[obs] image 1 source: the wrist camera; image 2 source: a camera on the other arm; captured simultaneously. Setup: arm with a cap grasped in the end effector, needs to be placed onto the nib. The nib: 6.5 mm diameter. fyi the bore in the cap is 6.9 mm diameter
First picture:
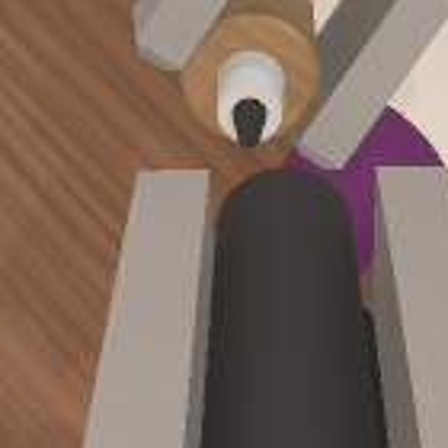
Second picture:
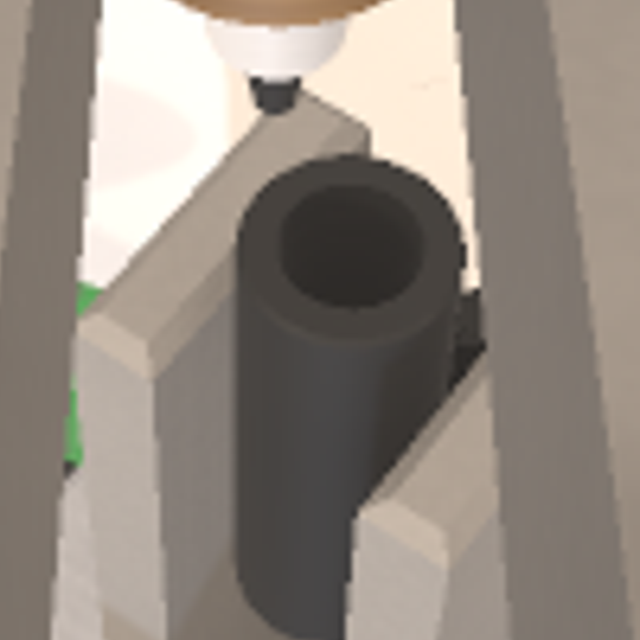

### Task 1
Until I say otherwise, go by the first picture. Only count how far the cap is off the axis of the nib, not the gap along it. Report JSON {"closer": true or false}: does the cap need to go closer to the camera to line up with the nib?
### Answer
{"closer": true}
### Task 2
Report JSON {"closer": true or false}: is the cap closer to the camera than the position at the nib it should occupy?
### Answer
{"closer": false}
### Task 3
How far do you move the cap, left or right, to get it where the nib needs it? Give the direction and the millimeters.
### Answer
3.0 mm left
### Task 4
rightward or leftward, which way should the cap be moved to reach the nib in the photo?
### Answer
leftward
